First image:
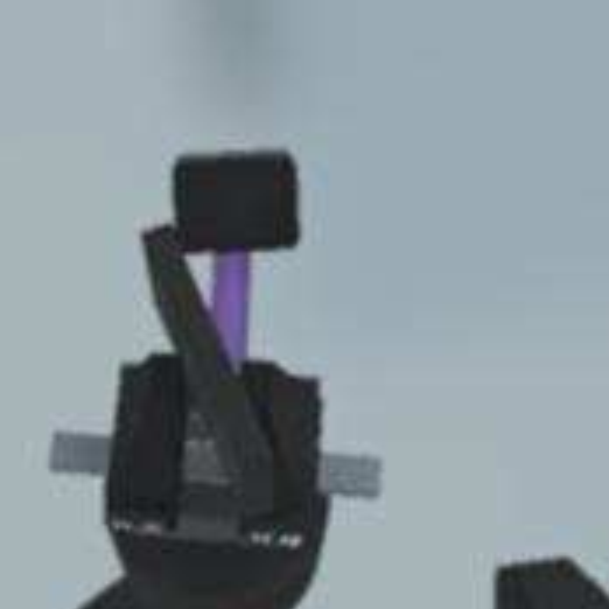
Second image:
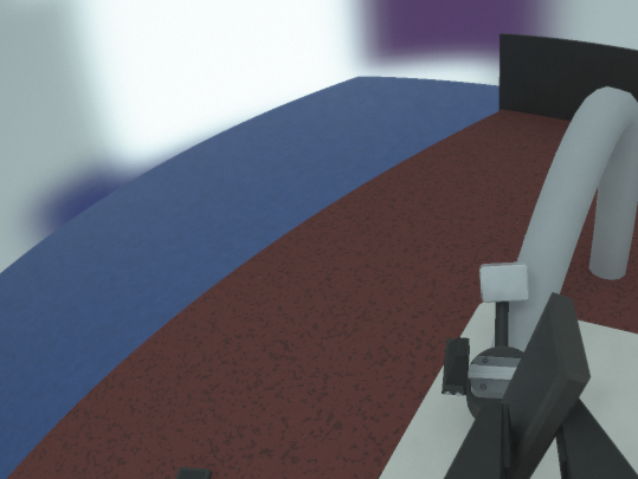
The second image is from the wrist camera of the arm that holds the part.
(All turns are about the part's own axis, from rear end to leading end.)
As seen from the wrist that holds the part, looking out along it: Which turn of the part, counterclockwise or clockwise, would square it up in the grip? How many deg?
Counterclockwise, 27°

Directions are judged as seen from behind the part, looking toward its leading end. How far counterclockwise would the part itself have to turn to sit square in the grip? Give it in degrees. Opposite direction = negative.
27

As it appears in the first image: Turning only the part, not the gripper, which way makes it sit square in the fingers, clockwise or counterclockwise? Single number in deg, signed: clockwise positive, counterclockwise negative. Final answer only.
27

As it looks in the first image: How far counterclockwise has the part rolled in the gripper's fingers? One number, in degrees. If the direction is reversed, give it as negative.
27
